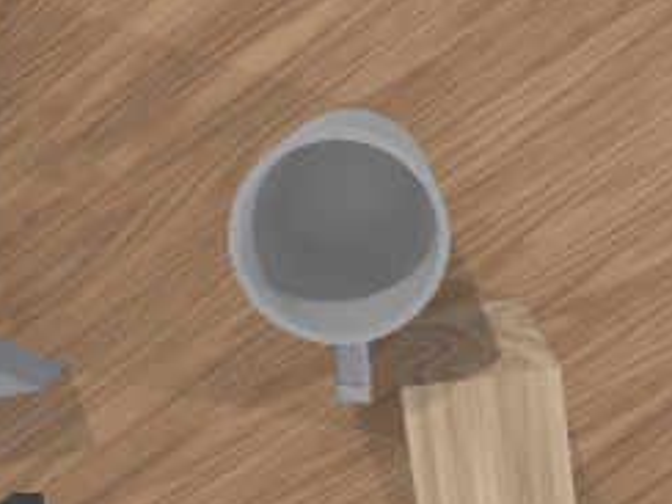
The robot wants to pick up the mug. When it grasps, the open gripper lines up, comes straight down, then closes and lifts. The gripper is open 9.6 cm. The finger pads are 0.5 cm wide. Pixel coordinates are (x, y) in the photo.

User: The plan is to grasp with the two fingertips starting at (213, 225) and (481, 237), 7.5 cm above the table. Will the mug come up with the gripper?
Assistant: Yes
